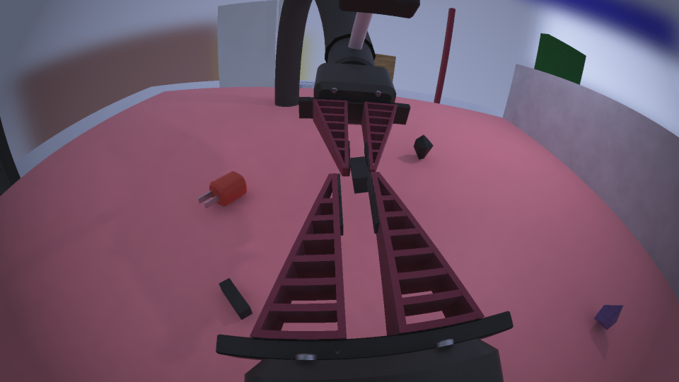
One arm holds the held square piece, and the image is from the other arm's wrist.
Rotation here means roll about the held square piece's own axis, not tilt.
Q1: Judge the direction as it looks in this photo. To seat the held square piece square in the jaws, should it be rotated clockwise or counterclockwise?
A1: clockwise
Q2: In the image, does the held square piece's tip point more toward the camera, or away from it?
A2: toward
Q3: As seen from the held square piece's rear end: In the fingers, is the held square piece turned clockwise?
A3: yes
